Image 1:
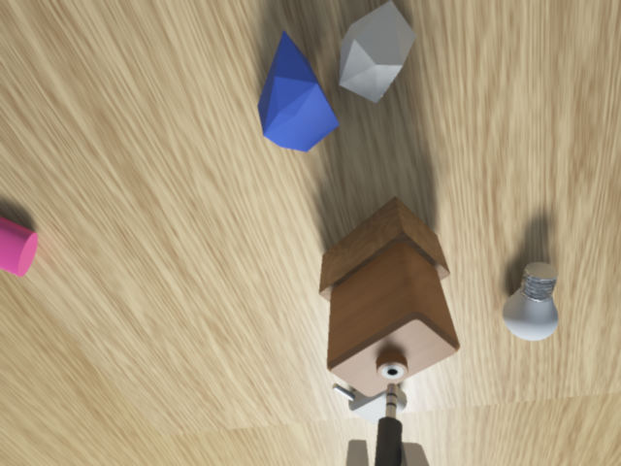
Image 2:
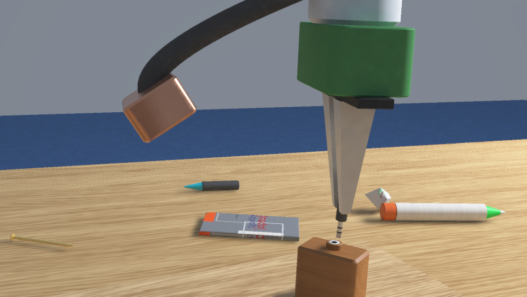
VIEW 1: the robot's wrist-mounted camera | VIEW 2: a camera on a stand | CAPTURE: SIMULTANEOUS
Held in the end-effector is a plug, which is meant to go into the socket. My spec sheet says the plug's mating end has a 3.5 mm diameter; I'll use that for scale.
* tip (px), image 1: [392, 385]
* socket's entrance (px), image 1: [392, 372]
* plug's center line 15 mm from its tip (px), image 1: [390, 426]
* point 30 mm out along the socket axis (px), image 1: [402, 463]
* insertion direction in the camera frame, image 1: [0.08, -0.55, 0.83]
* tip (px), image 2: [338, 237]
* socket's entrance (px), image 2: [334, 242]
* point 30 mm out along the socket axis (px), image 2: [337, 200]
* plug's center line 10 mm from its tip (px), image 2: [340, 224]
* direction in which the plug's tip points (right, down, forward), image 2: [-0.09, 0.92, 0.37]
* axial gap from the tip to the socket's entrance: 3 mm
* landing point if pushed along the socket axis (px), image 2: [338, 242]
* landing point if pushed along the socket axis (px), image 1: [391, 376]

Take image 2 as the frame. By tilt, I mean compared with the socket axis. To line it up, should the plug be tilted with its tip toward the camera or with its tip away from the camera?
Tilt it 8° with its tip toward the camera.

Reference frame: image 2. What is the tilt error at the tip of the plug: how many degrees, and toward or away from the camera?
8° away from the camera

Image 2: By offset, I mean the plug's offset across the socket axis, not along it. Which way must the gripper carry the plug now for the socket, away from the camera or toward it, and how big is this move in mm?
Toward the camera, 1 mm.

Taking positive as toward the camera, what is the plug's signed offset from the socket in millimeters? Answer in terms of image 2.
-1 mm
